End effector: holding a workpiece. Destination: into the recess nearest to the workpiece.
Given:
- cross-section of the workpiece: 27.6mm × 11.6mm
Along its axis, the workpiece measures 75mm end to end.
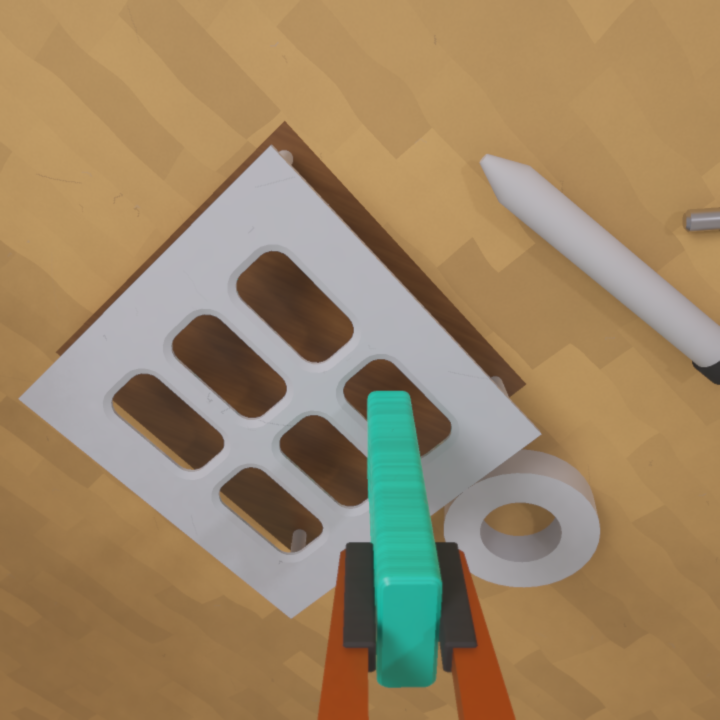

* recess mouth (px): (398, 412)
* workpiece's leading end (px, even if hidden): (388, 433)
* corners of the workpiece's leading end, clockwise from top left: (371, 392), (406, 392), (404, 471), (370, 471)
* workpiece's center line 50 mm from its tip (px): (399, 550)
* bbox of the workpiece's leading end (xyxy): [370, 392, 406, 471]
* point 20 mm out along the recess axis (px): (401, 448)
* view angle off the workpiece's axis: 31°
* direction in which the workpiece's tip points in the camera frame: [-0.02, -0.42, 0.91]
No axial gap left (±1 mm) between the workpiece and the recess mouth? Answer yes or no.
no
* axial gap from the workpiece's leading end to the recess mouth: 6 mm
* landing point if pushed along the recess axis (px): (387, 422)
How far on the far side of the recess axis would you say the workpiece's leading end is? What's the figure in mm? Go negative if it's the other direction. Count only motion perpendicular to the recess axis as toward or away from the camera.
+3
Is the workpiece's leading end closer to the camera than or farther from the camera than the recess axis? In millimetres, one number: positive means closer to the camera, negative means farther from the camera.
-3
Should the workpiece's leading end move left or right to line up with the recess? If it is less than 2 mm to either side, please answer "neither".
right
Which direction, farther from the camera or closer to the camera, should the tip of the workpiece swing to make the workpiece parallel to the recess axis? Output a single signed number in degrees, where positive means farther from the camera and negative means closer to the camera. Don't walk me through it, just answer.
+1
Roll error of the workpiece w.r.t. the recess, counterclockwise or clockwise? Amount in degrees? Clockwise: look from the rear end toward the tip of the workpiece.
clockwise, 43°
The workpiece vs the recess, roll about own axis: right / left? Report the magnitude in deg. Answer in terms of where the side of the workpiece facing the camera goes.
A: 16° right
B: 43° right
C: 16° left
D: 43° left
B
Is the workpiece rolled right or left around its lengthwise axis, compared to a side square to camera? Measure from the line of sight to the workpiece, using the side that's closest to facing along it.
right
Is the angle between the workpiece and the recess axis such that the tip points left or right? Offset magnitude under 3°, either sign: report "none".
none
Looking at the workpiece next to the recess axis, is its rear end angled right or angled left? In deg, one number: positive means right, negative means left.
+1
